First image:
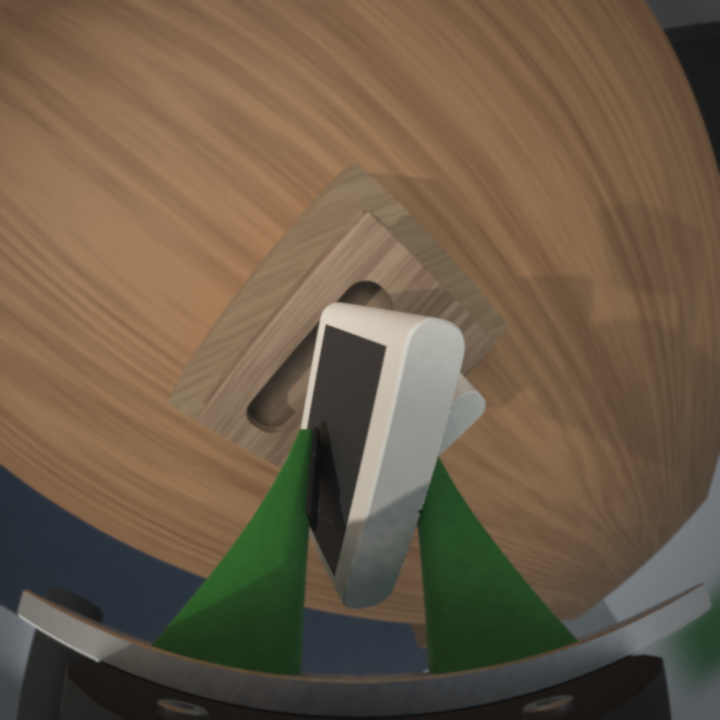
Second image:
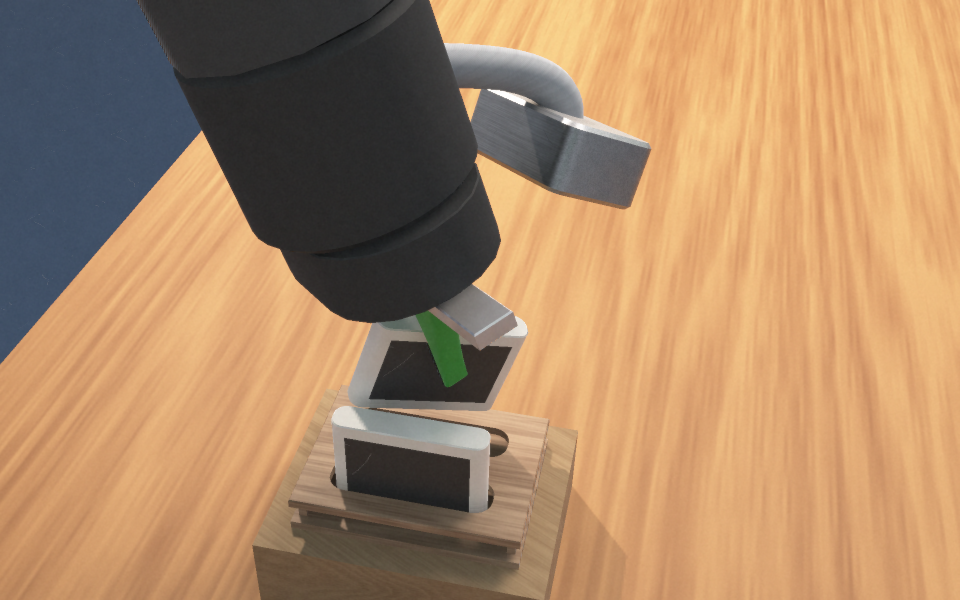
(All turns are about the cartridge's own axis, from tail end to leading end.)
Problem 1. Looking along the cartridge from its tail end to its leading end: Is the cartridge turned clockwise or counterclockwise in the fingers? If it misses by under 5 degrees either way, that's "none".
Clockwise
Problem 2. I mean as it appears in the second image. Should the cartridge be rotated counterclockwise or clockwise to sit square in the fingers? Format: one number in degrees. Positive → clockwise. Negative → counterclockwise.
-13
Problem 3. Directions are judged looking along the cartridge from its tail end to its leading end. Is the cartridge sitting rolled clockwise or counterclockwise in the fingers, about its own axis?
Clockwise
